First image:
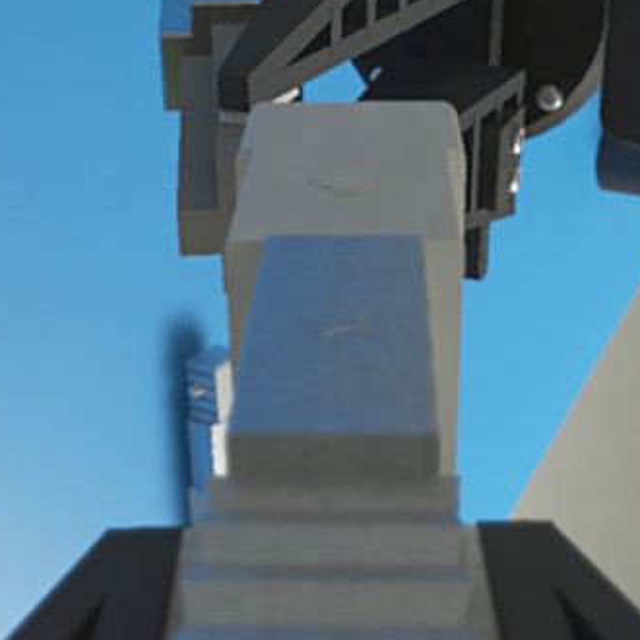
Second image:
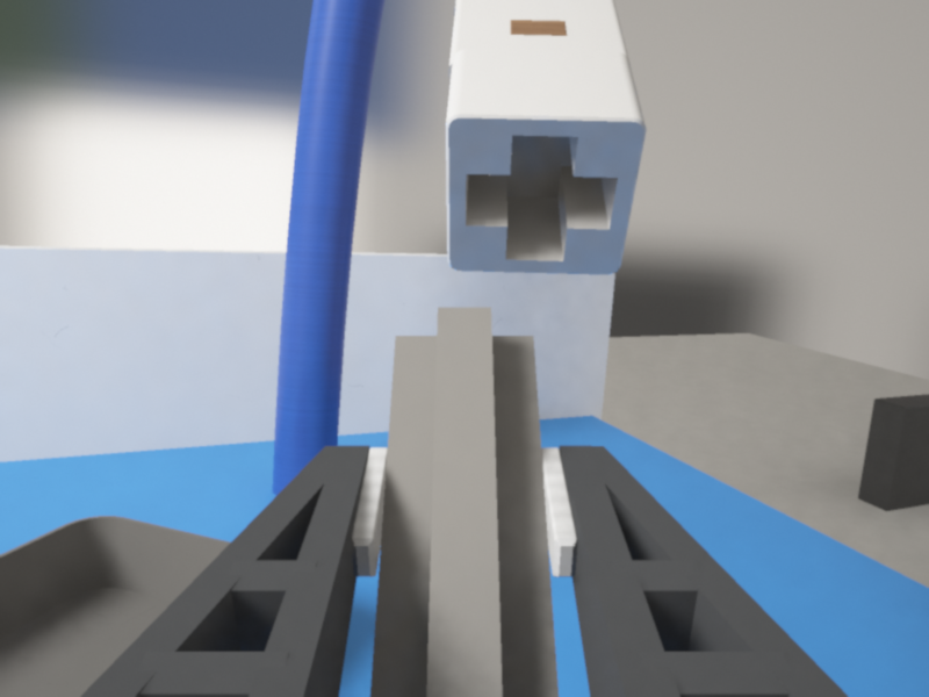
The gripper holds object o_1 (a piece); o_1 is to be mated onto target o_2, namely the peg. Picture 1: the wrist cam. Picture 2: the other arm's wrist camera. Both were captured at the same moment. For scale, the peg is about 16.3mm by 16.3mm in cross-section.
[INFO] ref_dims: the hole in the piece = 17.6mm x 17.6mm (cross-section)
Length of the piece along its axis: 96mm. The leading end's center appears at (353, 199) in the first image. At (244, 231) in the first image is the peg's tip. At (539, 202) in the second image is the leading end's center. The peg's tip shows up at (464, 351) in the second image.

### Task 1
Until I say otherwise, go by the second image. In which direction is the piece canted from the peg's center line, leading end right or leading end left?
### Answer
Left
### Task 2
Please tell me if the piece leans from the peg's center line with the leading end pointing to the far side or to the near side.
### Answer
Near side
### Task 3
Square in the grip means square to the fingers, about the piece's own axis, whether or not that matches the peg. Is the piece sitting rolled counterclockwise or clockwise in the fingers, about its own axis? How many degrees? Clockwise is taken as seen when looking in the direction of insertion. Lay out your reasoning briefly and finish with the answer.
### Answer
Across its leading end, its midline runs from (446, 200) to (632, 204)
Square in the fingers, that would run from (446, 200) to (632, 204)
So it's rolled about 0°
So: 0 degrees
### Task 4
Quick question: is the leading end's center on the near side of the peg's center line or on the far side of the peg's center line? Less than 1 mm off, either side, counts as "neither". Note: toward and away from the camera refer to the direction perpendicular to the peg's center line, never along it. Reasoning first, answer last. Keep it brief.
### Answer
The second image: leading end at (539, 202), peg at (464, 351)
The first image: leading end at (353, 199), peg at (244, 231)
Let g be the gap along the axis, d the offset away from the second image's camera, and s the offset to the right in the second image
s ≈ 9.7 mm
In the second image it looks 17.8 mm out along the axis: 0.79 g - 0.61 d + 0.04 s = 17.8
In the first image it looks 12.3 mm across the axis (right is positive): -1.0 d + 0.1 s = 12.3
Solving: g = 13.3 mm, d = -11.3 mm
So: Near side
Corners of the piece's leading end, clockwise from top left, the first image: (249, 101), (456, 100), (450, 291), (257, 290)
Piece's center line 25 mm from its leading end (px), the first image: (349, 290)
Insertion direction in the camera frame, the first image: [-0.10, -0.49, 0.87]
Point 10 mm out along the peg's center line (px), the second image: (464, 290)
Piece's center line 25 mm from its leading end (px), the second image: (533, 101)
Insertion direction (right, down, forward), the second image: [0.00, 0.79, -0.62]
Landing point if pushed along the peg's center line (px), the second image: (546, 283)
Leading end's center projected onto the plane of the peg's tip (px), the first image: (341, 158)
